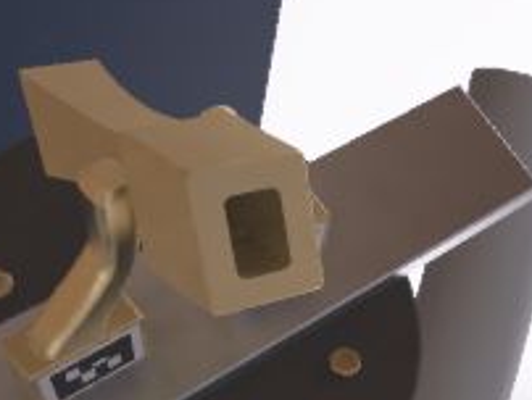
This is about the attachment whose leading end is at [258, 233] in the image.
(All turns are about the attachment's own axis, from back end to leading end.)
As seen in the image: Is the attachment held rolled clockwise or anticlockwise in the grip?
clockwise
